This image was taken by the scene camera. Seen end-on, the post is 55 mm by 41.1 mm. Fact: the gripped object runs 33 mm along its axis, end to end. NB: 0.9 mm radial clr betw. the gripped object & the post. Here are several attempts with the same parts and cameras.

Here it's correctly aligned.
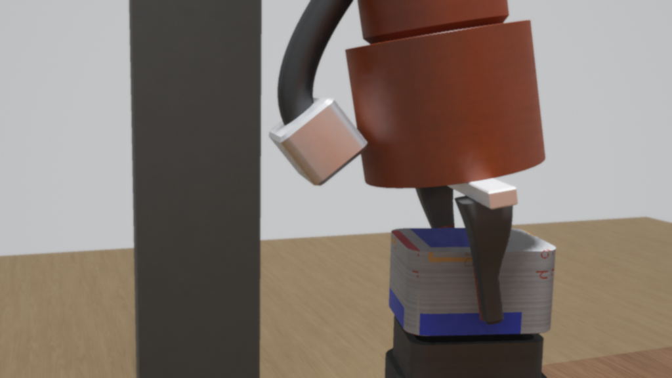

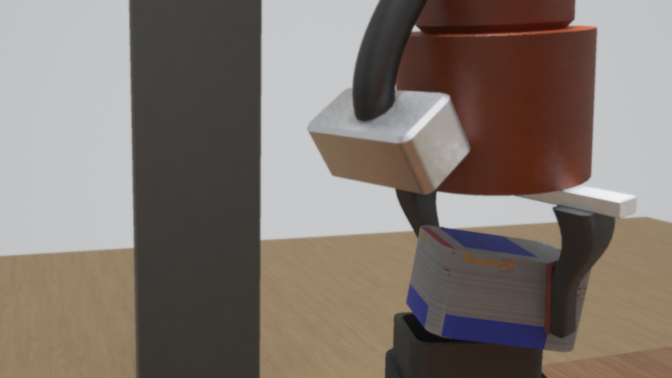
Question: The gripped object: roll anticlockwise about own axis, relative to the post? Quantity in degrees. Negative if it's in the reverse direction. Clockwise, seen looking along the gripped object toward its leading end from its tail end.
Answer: 1
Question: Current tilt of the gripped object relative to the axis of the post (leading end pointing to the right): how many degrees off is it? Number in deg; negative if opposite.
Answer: -8
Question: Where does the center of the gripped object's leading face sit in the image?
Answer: (486,324)
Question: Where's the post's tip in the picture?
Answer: (465,326)
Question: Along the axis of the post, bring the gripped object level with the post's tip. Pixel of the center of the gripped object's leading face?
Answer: (485,336)
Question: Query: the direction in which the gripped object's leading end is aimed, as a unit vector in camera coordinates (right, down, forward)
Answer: [-0.17, 0.98, 0.13]

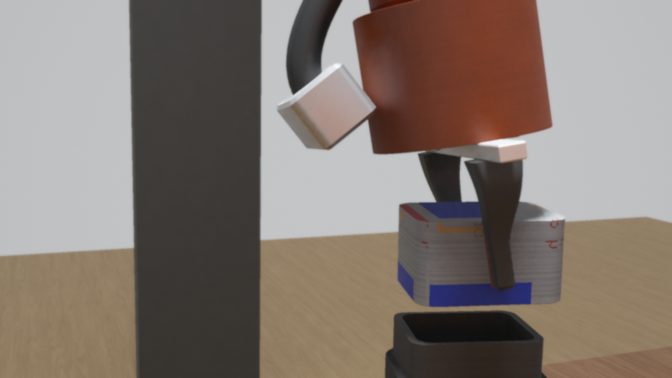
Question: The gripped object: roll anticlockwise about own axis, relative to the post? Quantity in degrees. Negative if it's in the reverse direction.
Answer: 0
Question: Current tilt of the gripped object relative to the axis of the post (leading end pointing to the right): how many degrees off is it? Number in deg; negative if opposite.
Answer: 1
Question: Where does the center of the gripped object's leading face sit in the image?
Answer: (475,289)
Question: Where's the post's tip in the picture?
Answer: (465,326)
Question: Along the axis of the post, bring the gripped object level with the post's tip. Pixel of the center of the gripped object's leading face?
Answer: (473,326)
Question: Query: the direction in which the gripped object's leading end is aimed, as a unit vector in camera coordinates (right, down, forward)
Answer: [-0.01, 0.99, 0.15]
